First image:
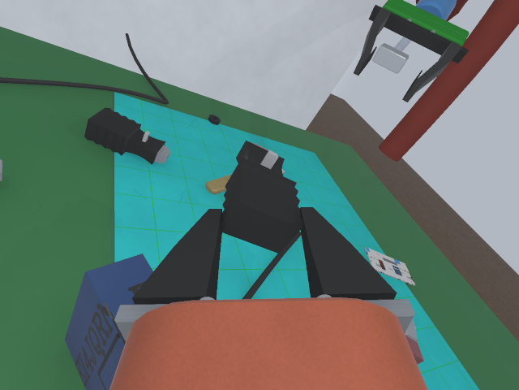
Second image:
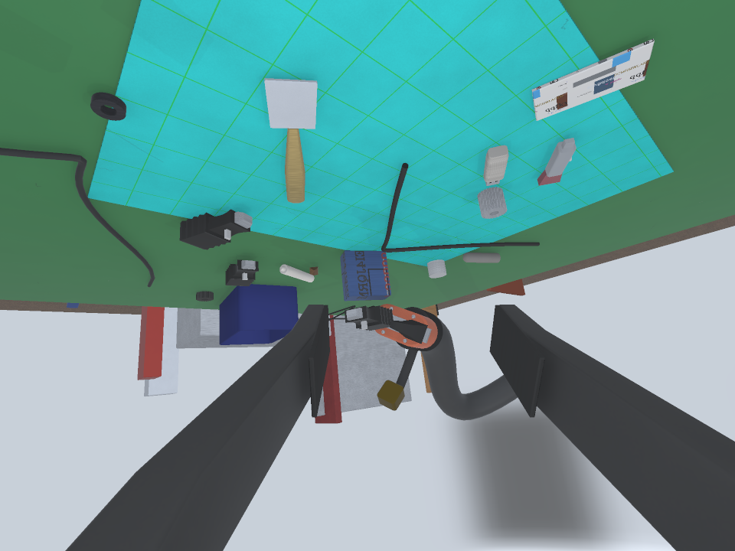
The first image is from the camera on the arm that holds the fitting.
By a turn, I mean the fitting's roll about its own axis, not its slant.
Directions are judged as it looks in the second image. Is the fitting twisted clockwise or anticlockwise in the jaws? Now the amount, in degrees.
29° anticlockwise
